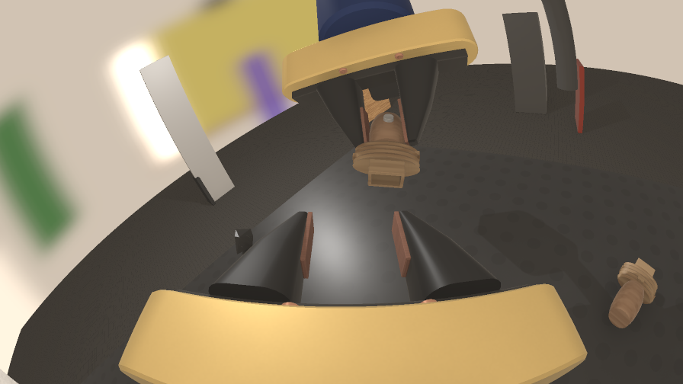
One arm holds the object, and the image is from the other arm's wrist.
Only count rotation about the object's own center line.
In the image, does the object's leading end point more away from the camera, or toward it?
Toward
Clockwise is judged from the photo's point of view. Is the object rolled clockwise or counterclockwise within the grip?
Clockwise
